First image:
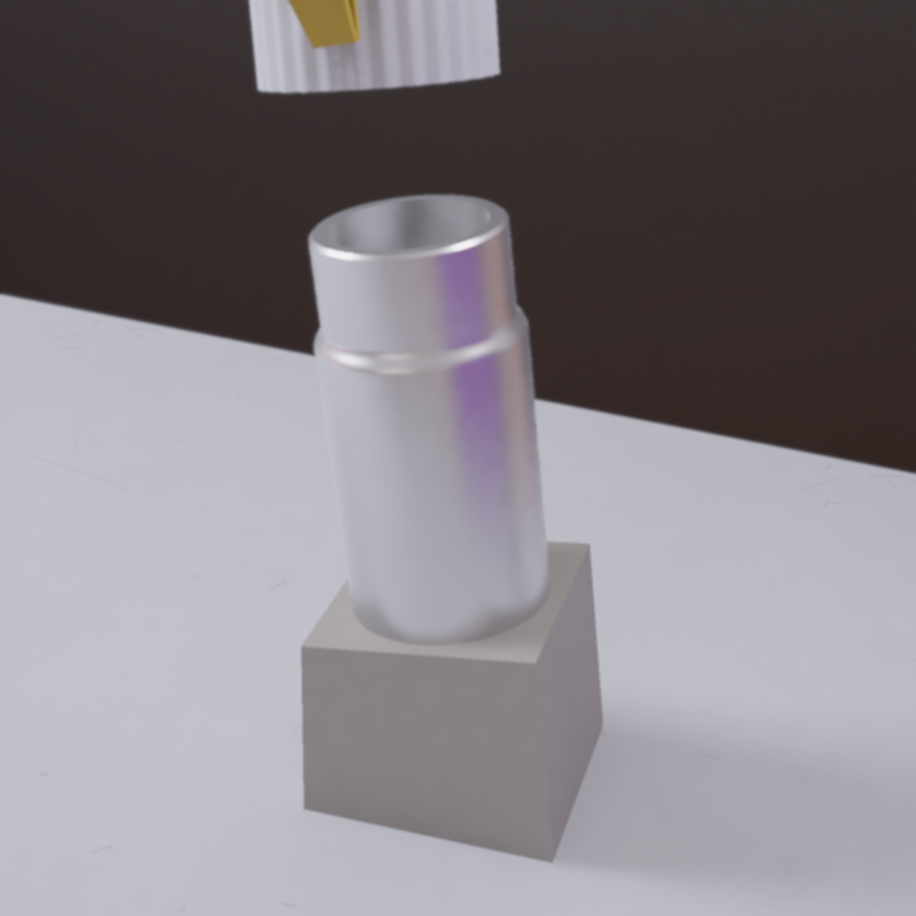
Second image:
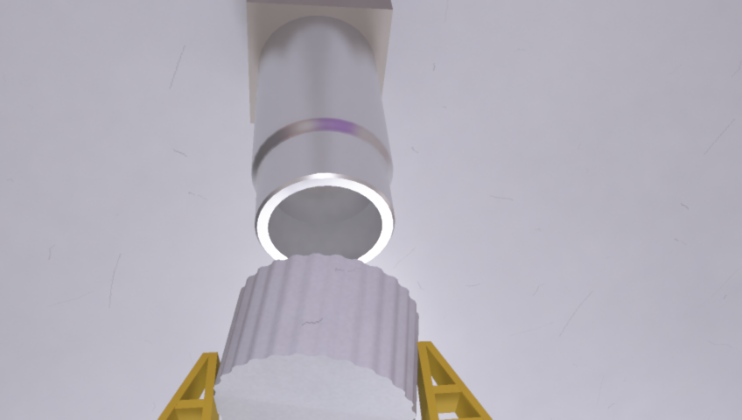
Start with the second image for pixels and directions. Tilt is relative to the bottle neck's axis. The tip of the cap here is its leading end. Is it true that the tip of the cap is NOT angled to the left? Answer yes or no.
yes
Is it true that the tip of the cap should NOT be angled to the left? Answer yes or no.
no
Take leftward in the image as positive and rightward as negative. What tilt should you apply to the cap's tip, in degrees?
9°
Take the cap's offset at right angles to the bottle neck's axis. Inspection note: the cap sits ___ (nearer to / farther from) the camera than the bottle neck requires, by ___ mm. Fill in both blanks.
Farther from, 2.0 mm
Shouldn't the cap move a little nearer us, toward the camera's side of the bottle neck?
Yes
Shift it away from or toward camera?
Toward
